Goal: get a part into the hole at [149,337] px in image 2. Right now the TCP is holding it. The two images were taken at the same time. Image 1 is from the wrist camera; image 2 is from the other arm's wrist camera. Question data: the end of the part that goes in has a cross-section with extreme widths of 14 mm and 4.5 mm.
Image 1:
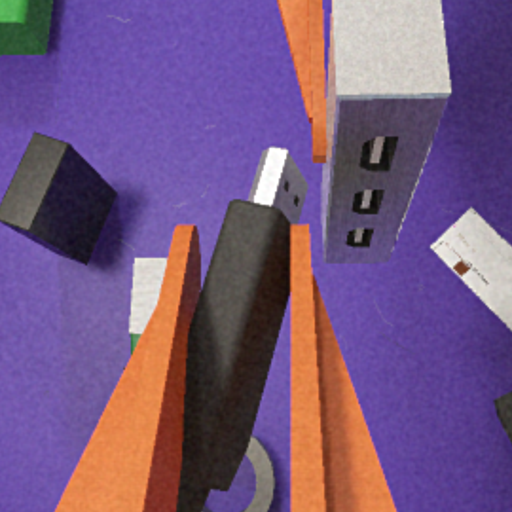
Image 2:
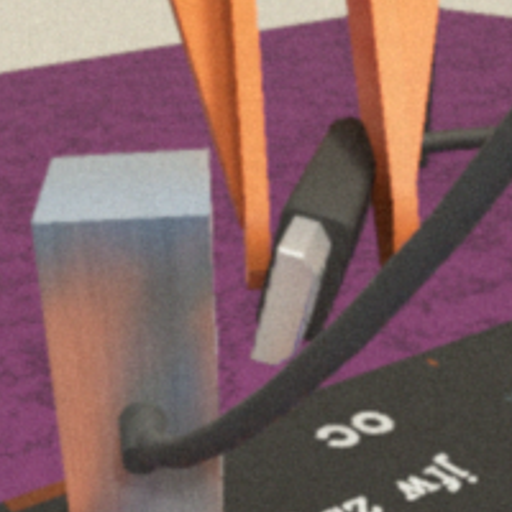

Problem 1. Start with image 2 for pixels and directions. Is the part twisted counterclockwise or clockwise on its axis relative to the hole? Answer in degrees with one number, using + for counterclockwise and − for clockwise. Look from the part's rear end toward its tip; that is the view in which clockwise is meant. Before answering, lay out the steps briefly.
Across its tip, its midline runs from (263, 305) to (304, 318)
Matched to the hole, that would run from (262, 310) to (305, 313)
So it's rolled about 13° counterclockwise
Answer: 13

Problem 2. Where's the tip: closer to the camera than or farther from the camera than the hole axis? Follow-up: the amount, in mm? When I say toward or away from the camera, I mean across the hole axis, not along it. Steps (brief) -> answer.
Image 2: tip at (283, 312), hole at (149, 337)
Image 1: tip at (285, 164), hole at (377, 155)
Let g be the gap along the axis, d the offset away from image 2's camera, and s the offset to the right in image 2
s ≈ 14.2 mm
In image 2 it looks 3.8 mm out along the axis: 0.5 g - 0.86 d + 0.11 s = 3.8
In image 1 it looks 0.8 mm out along the axis: 0.93 g + 0.36 d - 0.03 s = 0.8
Solving: g = 1.9 mm, d = -1.5 mm
Answer: 1.5 mm closer

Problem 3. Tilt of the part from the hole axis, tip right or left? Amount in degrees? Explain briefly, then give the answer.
Tip at (283, 312)
30 mm back along its center line: (334, 206)
If it were straight, that would be at (268, 201)
The difference has a component of 65.5 px right
At about 7.86 px/mm, that's 65.5 / 7.86 = 8.3 mm
Its rear end leans asin(8.3 / 30) = 16° that way, so its tip points left
Answer: 16° left

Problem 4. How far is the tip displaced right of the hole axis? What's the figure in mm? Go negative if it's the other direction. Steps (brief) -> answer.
Tip at (283, 312), hole at (149, 337)
Gap along the axis ≈ 2.0 mm
Pushed straight in, it lands at (285, 321)
Its miss has a component of 136.0 px right
Scale that way ≈ 9.56 px/mm
Offset = 136.0 / 9.56 = 14.2 mm
Answer: 14.2
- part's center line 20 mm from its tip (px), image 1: (247, 292)
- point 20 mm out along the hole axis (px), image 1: (386, 285)
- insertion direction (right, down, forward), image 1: [0.01, -0.89, 0.45]
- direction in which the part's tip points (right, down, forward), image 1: [0.29, -0.87, 0.40]
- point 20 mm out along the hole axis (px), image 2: (155, 255)
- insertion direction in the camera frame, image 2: [-0.06, 0.51, -0.86]
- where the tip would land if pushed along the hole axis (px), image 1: (285, 152)

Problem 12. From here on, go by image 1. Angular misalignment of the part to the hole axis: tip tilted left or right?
right

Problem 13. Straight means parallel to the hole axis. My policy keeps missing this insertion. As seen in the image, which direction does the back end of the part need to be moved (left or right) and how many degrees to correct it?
Right, 16 degrees
